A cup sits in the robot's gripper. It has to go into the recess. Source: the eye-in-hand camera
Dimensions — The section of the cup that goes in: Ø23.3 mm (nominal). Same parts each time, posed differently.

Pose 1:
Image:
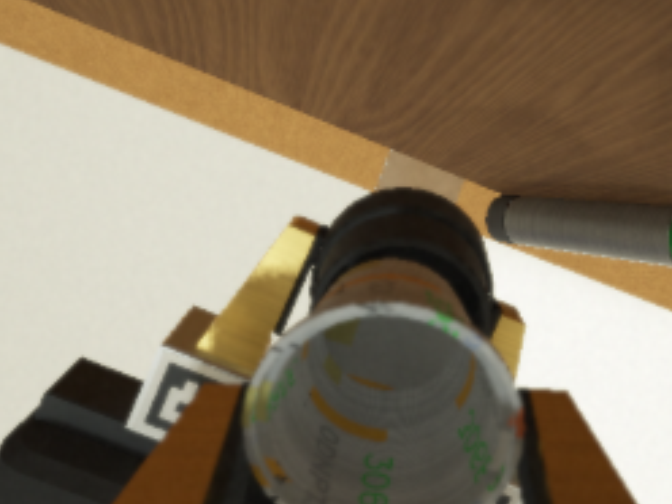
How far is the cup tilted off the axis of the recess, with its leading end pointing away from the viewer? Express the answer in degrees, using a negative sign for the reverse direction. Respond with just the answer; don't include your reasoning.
0
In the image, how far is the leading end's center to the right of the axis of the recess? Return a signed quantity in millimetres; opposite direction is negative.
-1.4
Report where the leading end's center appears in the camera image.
(391, 327)
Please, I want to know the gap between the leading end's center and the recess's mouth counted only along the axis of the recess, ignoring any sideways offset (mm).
0.6 mm

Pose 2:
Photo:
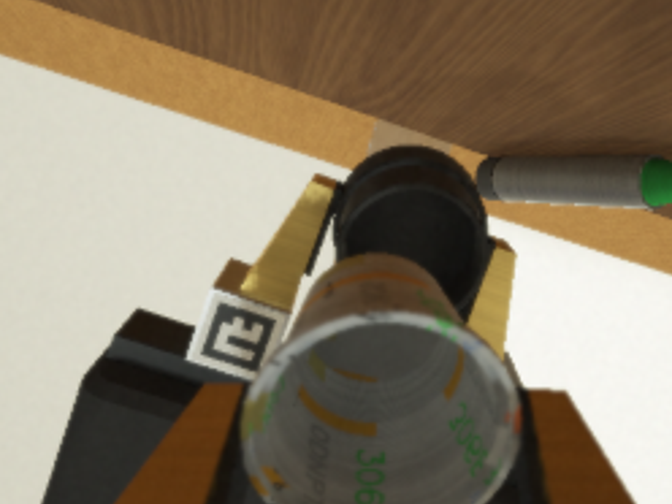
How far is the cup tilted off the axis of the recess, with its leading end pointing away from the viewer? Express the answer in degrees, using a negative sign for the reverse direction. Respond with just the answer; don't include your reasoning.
-3
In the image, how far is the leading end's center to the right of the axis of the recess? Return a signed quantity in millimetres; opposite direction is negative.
-6.7
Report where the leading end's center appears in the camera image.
(374, 320)
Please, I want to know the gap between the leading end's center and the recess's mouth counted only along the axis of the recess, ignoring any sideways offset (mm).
25.7 mm
